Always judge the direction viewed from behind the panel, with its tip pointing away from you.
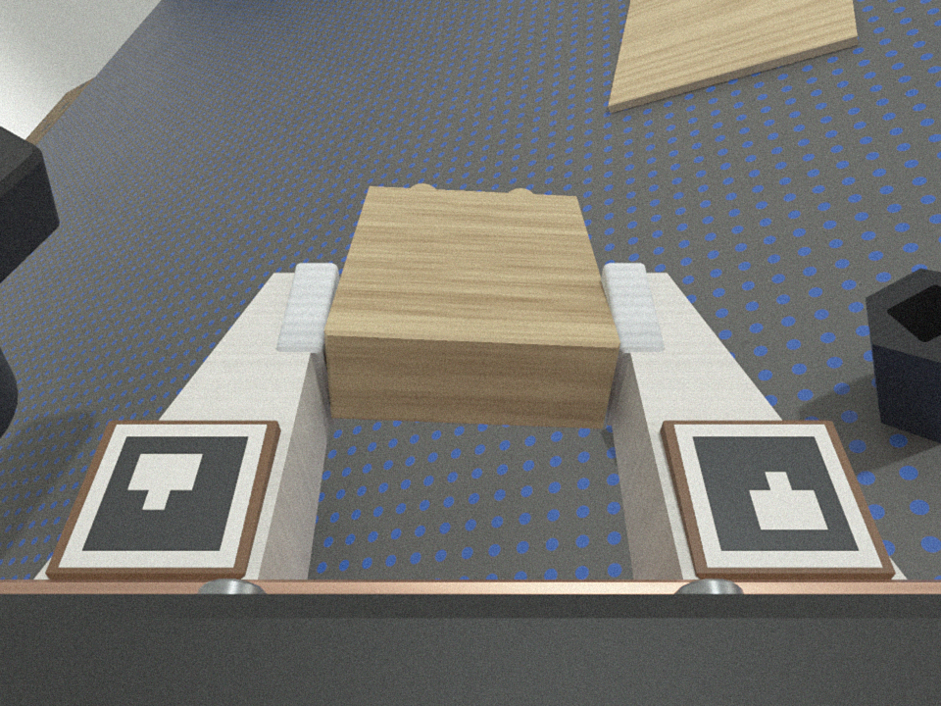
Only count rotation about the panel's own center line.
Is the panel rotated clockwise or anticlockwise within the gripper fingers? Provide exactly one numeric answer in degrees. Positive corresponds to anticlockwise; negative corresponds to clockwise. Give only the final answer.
-3
